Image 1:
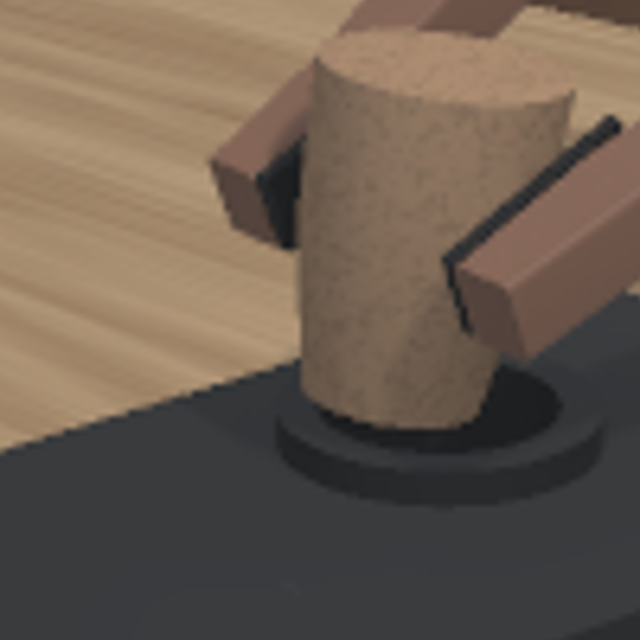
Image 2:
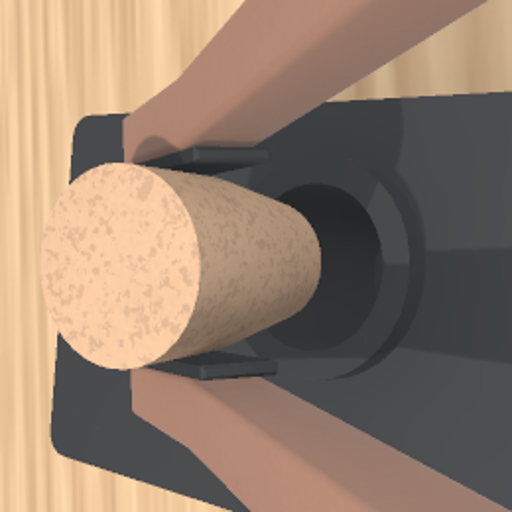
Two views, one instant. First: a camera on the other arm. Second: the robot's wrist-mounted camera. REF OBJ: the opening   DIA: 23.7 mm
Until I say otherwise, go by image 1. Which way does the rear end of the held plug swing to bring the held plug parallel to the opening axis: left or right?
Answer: Left
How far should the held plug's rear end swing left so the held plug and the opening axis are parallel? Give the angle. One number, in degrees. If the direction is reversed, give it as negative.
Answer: 8
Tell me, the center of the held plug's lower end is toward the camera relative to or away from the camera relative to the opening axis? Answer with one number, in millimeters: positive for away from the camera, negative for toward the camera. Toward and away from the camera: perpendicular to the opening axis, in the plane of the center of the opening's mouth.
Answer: -3
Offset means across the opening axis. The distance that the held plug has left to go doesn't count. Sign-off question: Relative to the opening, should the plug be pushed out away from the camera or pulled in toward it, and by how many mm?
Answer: Out away from the camera, 3 mm
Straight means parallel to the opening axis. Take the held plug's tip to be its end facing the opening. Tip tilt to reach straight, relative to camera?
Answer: 3° away from the camera.
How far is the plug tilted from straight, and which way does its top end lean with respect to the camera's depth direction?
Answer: 3 degrees, top end away from the camera
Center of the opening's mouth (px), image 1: [437, 403]
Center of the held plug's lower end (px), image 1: [389, 394]
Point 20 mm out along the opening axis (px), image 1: [440, 216]
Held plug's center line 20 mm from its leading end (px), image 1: [422, 203]
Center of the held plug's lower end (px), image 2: [267, 261]
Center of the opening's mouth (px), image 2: [310, 267]
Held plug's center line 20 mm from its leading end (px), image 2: [184, 264]
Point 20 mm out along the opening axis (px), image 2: [214, 260]
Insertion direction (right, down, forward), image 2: [0.72, 0.03, 0.69]
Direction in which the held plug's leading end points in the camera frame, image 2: [0.62, -0.03, 0.78]
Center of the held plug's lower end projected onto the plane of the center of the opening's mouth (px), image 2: [278, 262]
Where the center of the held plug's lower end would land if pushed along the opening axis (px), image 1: [389, 417]
